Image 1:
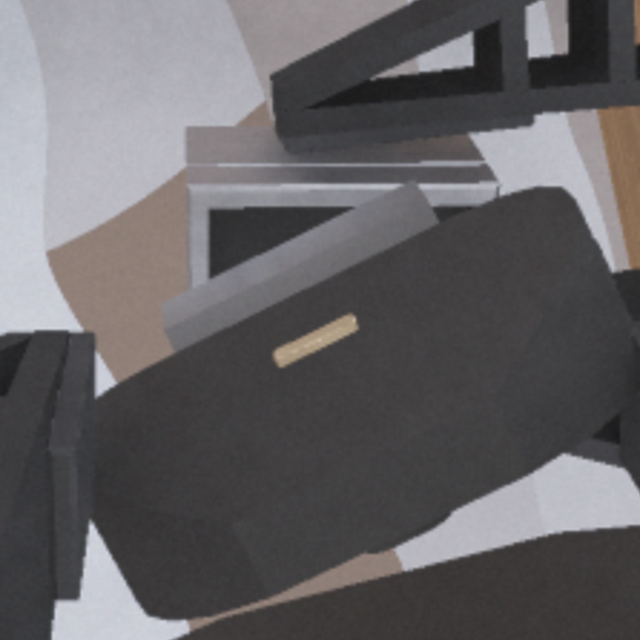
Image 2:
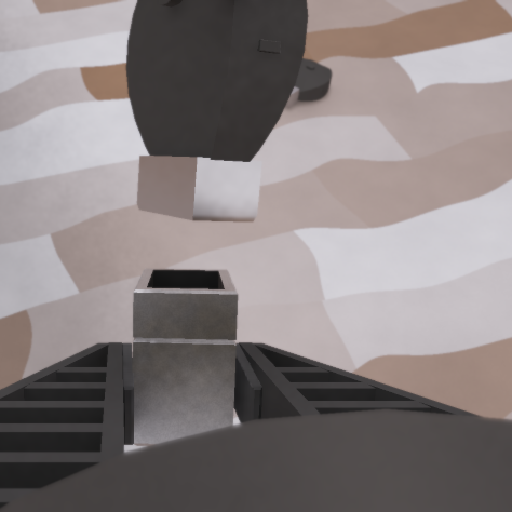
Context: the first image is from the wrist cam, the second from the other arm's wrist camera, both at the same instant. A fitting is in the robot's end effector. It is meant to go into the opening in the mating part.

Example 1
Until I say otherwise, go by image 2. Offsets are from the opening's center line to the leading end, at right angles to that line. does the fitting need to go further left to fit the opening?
yes

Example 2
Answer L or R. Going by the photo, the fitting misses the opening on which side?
R

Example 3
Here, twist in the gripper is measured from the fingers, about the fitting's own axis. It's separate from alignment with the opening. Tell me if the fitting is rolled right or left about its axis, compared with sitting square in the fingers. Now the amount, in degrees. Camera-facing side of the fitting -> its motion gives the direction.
Right, 26.4 degrees

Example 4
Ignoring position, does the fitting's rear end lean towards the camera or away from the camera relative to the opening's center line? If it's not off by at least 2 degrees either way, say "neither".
neither

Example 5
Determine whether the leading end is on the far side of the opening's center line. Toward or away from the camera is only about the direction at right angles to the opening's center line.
Yes

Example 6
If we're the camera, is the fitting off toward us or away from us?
away from us

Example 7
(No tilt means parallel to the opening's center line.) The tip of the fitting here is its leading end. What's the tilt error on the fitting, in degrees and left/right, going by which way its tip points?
2.8° left

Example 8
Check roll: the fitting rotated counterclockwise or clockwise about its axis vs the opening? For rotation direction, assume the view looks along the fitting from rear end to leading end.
Counterclockwise
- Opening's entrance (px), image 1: (342, 273)
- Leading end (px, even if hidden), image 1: (316, 298)
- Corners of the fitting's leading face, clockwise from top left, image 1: (170, 299), (407, 182), (462, 297), (228, 410)
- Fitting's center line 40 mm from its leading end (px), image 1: (369, 465)
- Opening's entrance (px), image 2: (185, 278)
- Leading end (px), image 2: (192, 215)
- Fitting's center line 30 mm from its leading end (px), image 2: (207, 17)
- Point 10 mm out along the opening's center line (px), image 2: (187, 215)
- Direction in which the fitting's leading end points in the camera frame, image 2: [-0.05, 0.98, 0.21]
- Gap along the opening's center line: 9.9 mm
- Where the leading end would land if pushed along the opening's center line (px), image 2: (191, 276)
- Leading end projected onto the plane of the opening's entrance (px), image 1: (309, 263)

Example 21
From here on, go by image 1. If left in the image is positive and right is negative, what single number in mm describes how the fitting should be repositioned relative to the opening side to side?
-2.5 mm

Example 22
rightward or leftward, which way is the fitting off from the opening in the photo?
leftward

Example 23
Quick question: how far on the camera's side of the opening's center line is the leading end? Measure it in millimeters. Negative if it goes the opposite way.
+1.5

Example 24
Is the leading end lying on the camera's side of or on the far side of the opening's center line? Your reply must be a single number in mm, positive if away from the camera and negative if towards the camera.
-1.5

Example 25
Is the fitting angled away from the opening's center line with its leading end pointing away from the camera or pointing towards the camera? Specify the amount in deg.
Away, 2.5 degrees

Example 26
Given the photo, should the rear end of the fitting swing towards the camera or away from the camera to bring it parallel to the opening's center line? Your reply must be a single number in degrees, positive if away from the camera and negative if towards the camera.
+2.5
